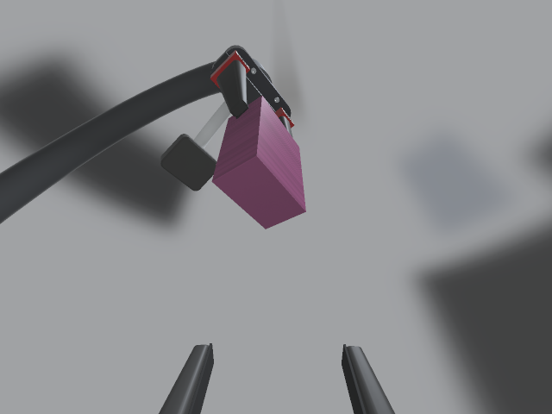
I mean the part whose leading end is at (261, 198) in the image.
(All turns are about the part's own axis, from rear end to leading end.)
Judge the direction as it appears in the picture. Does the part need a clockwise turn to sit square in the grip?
No

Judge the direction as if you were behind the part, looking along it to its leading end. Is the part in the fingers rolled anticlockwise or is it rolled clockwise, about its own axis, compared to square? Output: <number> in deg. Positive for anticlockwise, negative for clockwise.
+5

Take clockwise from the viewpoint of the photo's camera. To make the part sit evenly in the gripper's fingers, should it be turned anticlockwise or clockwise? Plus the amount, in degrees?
5° anticlockwise
